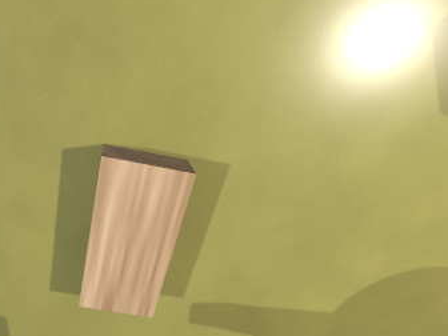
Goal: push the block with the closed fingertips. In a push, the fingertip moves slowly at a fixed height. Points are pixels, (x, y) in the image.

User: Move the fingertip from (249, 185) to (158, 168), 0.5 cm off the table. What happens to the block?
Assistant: It slides, and turns counterclockwise by about 30° (seen from above).
